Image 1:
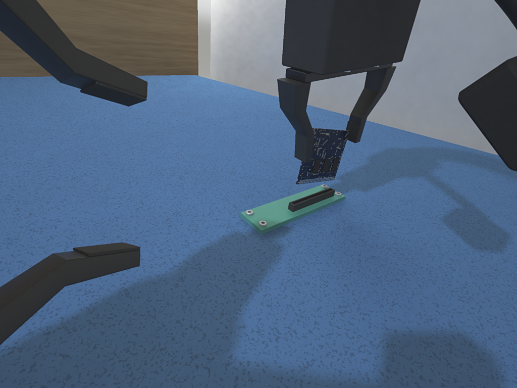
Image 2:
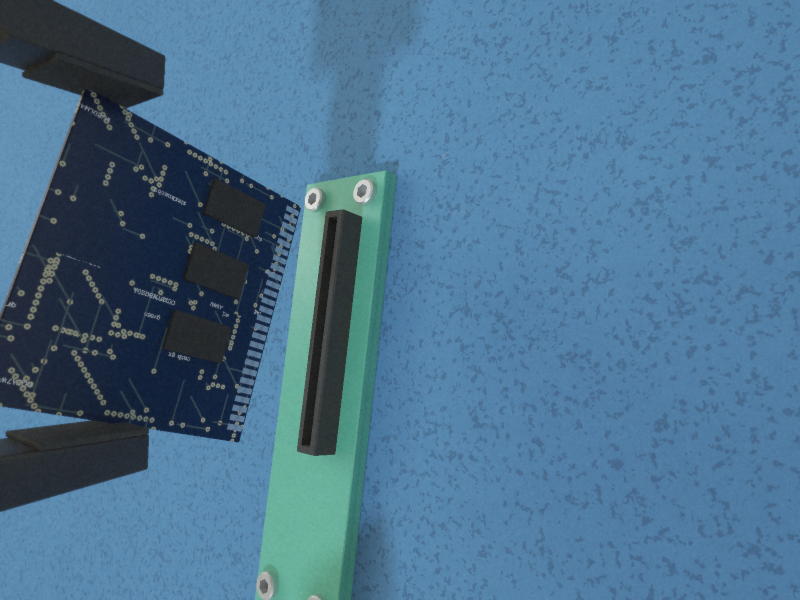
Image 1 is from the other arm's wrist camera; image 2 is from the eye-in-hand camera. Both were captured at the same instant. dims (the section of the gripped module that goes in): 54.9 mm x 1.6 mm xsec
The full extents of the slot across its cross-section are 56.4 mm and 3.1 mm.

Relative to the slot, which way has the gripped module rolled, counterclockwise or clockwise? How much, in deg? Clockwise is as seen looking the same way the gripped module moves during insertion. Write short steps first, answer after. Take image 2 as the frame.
Across its leading end, its midline runs from (238, 438) to (298, 210)
Matched to the slot, that would run from (239, 438) to (298, 210)
So it's rolled about 1° clockwise
=> 1° clockwise
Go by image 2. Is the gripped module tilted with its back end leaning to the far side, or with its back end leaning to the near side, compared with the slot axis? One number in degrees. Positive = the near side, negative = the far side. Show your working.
Leading end at (270, 319)
30 mm back along its center line: (143, 274)
If it were straight, that would be at (141, 297)
The difference has a component of 3.9 px to the far side
At about 2.61 px/mm, that's 3.9 / 2.61 = 1.5 mm
Its back end leans asin(1.5 / 30) = 3° that way, so its leading end points to the near side
=> -3
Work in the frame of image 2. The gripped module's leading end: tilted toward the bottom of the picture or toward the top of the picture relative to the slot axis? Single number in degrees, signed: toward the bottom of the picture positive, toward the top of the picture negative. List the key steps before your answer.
Leading end at (270, 319)
30 mm back along its center line: (143, 274)
If it were straight, that would be at (141, 297)
The difference has a component of 23.2 px toward the top of the picture
At about 5.37 px/mm, that's 23.2 / 5.37 = 4.3 mm
Its back end leans asin(4.3 / 30) = 8° that way, so its leading end points toward the bottom of the picture
=> 8
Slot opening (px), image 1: (313, 195)
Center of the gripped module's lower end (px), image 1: (316, 181)
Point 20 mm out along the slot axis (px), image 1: (317, 177)
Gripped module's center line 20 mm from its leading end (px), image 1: (322, 161)
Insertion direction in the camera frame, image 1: [-0.10, 0.86, 0.49]
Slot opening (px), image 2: (319, 328)
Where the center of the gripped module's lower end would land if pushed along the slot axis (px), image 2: (318, 327)
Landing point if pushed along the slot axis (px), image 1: (313, 195)
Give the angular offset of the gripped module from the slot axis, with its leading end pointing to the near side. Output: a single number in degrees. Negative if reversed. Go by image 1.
8
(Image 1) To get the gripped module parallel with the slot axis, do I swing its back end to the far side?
No
